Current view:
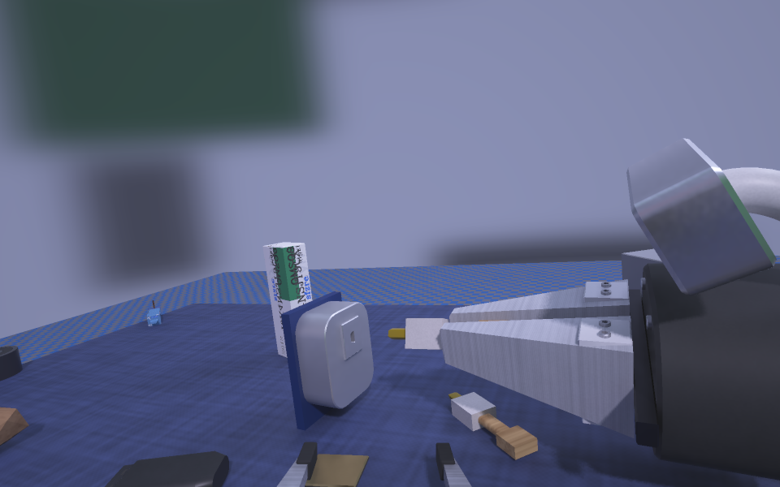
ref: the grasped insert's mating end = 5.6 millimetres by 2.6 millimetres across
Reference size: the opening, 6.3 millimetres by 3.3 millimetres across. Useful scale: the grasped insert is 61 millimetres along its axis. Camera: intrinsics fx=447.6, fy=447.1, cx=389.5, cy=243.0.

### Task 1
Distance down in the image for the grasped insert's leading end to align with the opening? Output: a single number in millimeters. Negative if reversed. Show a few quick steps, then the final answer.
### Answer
Leading end at x=389, y=333, opening at x=352, y=337
Gap along the axis ≈ 24.0 mm
Pushed straight in, it lands at x=349, y=330
Its miss has a component of 6.3 px up in the image
Scale that way ≈ 1.91 px/mm
Offset = 6.3 / 1.91 = 3.3 mm
Answer: +3.3
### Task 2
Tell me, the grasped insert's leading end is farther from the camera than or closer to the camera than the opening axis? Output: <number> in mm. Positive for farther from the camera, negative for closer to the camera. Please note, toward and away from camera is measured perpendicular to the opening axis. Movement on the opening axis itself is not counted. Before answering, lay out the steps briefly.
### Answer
Leading end at x=389, y=333, opening at x=352, y=337
Gap along the axis ≈ 24.0 mm
Pushed straight in, it lands at x=349, y=330
Its miss has a component of 3.4 px closer to the camera
Scale that way ≈ 1.04 px/mm
Offset = 3.4 / 1.04 = 3.3 mm
Answer: -3.3
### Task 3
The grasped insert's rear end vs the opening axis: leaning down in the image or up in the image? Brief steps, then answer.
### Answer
Leading end at x=389, y=333
20 mm back along its center line: x=425, y=333
If it were straight, that would be at x=425, y=336
The difference has a component of 2.4 px up in the image
At about 2.1 px/mm, that's 2.4 / 2.1 = 1.1 mm
Its rear end leans asin(1.1 / 20) = 3° that way, so its leading end points down in the image
Answer: up
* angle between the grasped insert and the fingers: 4°
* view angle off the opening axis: 56°
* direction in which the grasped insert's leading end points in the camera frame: [-0.87, 0.09, 0.48]
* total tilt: 3°
